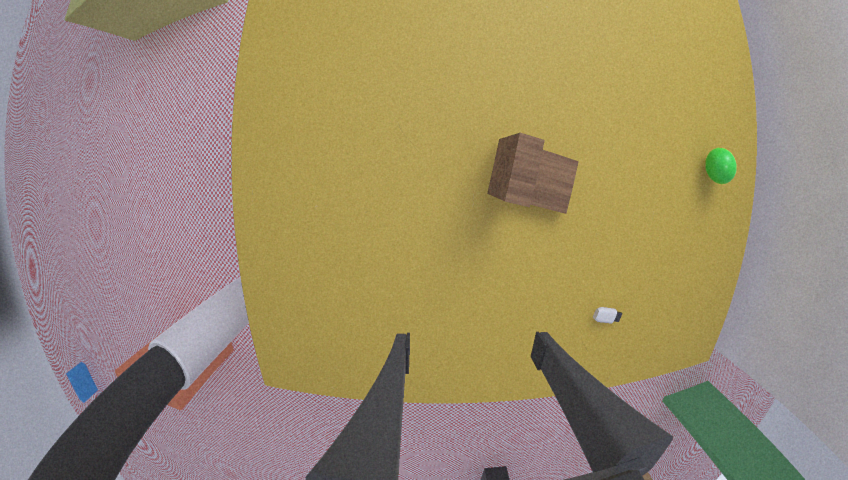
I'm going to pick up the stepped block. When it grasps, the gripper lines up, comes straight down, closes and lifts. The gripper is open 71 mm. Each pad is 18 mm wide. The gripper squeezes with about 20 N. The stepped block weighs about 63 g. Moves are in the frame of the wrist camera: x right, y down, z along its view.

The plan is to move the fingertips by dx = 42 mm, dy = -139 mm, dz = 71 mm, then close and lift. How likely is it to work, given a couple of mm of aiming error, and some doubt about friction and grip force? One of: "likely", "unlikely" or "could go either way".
likely
